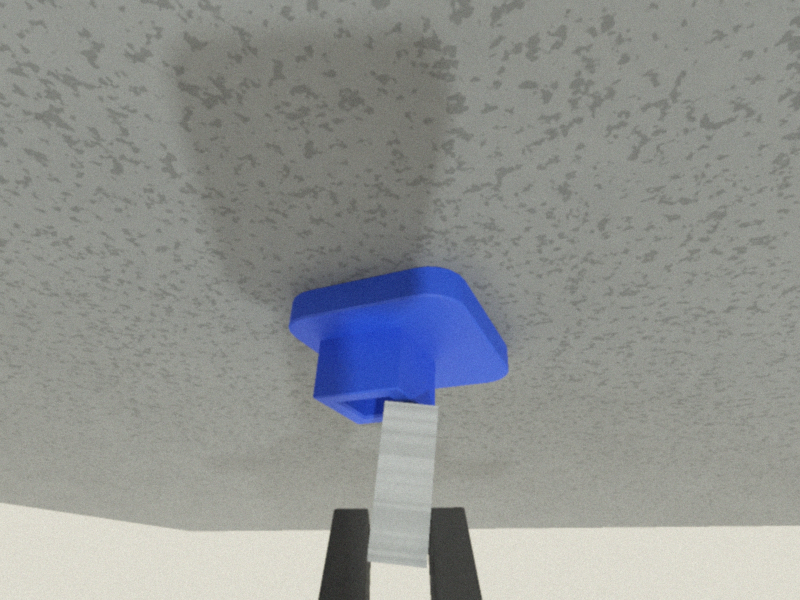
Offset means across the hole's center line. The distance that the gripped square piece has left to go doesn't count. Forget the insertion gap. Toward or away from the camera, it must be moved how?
Away from the camera

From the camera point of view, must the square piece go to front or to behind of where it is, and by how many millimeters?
To behind, 5.0 mm

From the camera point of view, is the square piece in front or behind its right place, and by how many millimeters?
In front, 5.0 mm

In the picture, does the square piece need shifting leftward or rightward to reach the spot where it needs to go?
It needs shifting leftward.

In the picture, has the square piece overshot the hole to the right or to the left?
It has overshot to the right.

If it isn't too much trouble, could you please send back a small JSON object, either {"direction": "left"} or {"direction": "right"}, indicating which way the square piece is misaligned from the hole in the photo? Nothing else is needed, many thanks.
{"direction": "right"}

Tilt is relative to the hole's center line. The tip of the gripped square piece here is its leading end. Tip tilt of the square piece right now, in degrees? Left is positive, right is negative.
-3°

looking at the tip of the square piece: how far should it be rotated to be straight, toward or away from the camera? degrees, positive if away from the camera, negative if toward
+6°

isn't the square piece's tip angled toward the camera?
yes
